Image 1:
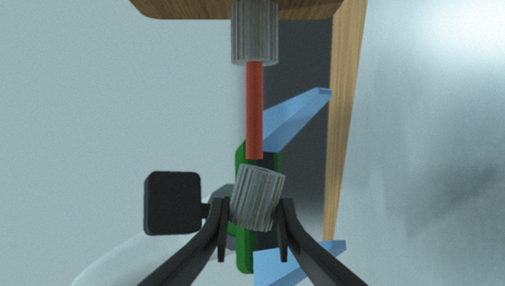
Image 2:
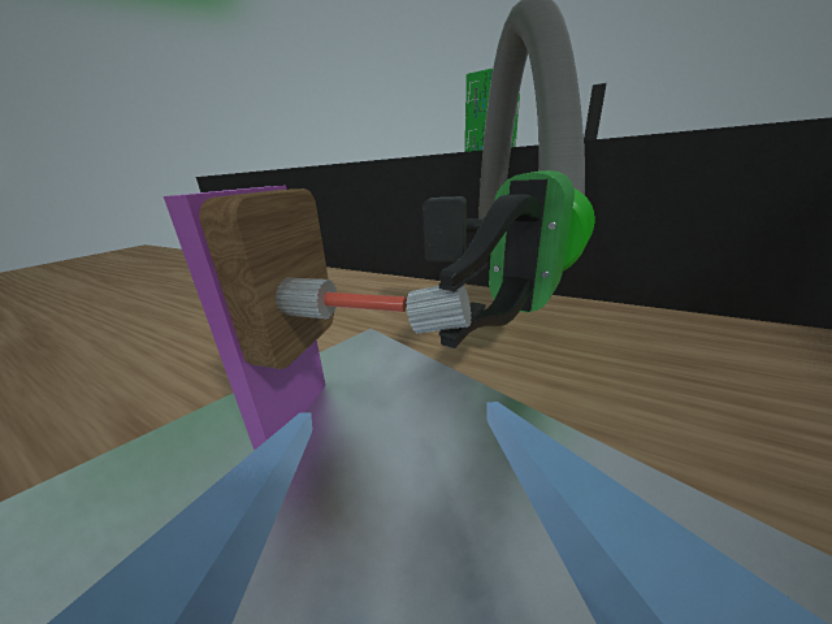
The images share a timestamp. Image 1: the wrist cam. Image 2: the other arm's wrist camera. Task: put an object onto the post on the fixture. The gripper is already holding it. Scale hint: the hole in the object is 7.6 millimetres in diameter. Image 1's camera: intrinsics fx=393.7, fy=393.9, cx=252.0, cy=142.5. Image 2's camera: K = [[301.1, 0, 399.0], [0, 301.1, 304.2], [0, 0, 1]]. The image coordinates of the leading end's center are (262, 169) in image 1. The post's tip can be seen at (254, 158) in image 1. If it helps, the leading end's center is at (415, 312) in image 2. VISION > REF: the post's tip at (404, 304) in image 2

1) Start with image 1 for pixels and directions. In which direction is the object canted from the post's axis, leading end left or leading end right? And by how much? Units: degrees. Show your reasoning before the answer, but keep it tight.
Leading end at (262, 169)
20 mm back along its center line: (250, 214)
If it were straight, that would be at (262, 216)
The difference has a component of 12.1 px left
At about 2.32 px/mm, that's 12.1 / 2.32 = 5.2 mm
Its rear end leans asin(5.2 / 20) = 15° that way, so its leading end points right
Final answer: Right, 15 degrees
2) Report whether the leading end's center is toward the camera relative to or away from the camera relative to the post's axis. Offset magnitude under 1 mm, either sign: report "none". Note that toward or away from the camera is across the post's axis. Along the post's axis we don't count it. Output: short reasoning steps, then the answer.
Image 1: leading end at (262, 169), post at (254, 158)
Image 2: leading end at (415, 312), post at (404, 304)
Let g be the gap along the axis, d the offset away from image 1's camera, and s the offset to the right in image 1
s ≈ 3.6 mm
In image 1 it looks 4.8 mm out along the axis: 1.0 g - 0.07 d = 4.8
In image 2 it looks 3.3 mm across the axis (down is positive): 0.43 d + 0.9 s = 3.3
Solving: g = 4.8 mm, d = 0.1 mm
Final answer: none
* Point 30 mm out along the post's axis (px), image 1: (254, 228)
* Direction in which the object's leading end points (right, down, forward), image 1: [0.26, -0.96, -0.04]
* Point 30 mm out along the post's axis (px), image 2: (470, 309)
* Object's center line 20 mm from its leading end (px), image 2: (456, 305)
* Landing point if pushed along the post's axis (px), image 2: (405, 311)
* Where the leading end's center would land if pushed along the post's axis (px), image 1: (262, 158)
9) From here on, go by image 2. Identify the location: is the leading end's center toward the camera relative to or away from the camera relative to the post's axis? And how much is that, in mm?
Away, 1.5 mm
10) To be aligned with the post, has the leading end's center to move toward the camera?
Yes
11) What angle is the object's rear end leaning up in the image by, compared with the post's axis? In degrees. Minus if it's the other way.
13
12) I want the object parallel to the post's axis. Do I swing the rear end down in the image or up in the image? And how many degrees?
Down, 13 degrees
